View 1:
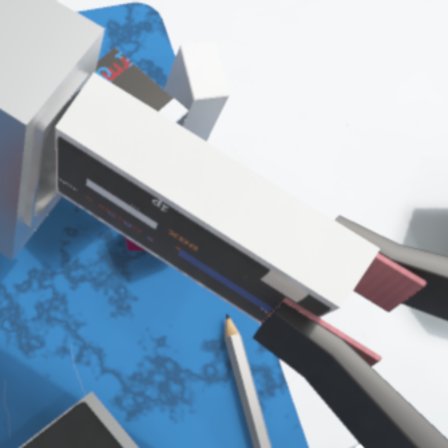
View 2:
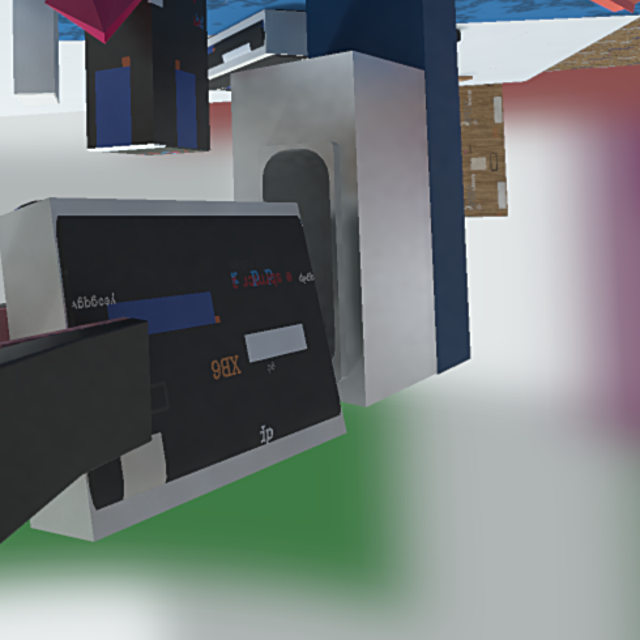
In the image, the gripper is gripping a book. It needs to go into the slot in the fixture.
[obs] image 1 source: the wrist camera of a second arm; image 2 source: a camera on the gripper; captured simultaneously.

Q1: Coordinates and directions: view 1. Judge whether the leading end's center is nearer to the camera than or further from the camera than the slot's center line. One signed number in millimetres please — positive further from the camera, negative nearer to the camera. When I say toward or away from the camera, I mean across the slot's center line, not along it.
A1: -14
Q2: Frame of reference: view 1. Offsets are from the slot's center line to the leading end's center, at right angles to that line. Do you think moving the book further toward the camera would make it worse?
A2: Yes
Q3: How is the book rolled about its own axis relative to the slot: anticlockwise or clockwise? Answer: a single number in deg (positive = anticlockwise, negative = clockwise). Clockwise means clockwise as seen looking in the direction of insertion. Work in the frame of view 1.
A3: 12
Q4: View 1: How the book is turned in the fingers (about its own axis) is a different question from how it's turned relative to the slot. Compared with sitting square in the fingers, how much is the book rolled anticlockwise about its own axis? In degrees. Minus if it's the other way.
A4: 12
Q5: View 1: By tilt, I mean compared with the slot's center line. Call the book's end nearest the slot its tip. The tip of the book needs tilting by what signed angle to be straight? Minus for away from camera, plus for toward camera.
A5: -2°
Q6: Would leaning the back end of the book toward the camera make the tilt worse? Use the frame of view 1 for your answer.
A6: No
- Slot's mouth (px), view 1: (57, 158)
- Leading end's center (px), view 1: (73, 139)
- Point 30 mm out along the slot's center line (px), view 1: (131, 204)
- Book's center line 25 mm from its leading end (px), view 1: (138, 181)
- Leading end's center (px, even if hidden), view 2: (290, 314)
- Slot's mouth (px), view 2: (297, 258)
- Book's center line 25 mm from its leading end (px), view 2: (239, 324)
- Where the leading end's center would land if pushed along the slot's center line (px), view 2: (298, 313)
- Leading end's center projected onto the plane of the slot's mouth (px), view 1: (61, 132)
